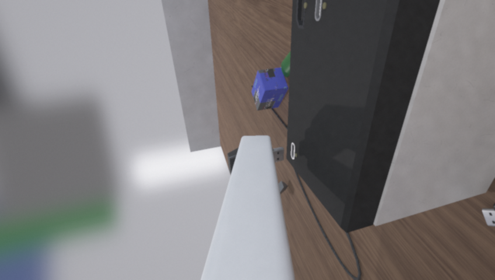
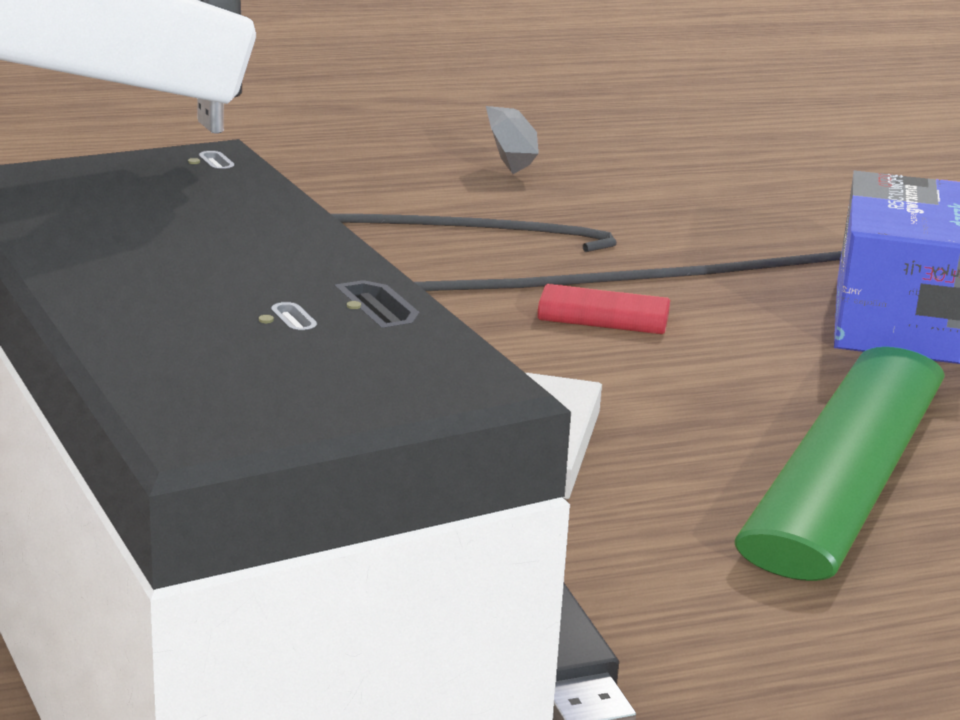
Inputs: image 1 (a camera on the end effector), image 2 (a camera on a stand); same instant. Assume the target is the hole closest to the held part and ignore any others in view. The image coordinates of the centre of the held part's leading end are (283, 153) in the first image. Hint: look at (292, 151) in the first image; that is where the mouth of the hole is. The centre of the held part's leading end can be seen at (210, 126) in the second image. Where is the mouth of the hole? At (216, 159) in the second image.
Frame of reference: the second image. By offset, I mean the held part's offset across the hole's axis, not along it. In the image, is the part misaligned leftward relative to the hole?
Yes
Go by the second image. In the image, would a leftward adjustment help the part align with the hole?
No
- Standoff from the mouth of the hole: 6 mm
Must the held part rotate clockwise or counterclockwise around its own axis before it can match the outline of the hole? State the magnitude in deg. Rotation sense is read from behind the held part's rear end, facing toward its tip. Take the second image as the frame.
0 degrees
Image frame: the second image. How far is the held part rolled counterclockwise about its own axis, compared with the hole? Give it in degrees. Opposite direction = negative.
0
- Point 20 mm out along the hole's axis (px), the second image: (214, 47)
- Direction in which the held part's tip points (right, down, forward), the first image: [0.96, -0.18, 0.22]
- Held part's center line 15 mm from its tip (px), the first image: (255, 159)
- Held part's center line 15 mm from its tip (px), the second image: (208, 41)
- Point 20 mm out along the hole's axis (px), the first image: (257, 158)
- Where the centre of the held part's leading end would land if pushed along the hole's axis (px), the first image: (293, 151)
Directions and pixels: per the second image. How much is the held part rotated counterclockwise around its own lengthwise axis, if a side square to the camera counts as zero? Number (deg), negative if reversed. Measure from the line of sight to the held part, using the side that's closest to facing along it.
+19
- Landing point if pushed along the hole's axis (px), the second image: (211, 161)
